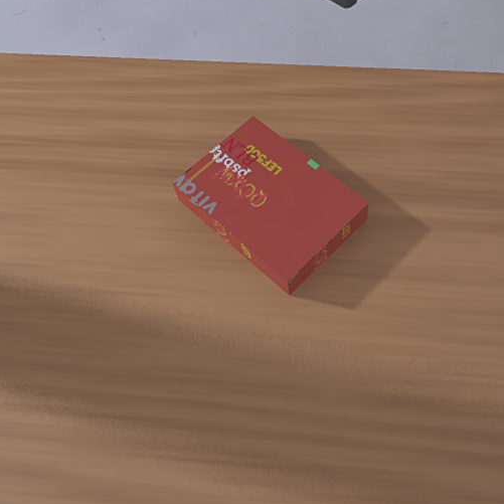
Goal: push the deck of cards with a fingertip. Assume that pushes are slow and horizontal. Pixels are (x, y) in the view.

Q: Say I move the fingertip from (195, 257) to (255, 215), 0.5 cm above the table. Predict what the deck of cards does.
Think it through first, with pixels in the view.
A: In the view, it goes mostly right.
The center of mass is at (270, 201).
The push's line passes through the center of mass.
Pushing right, through the center of mass, slides it with almost no turn.
Answer: It slides along with almost no turn.
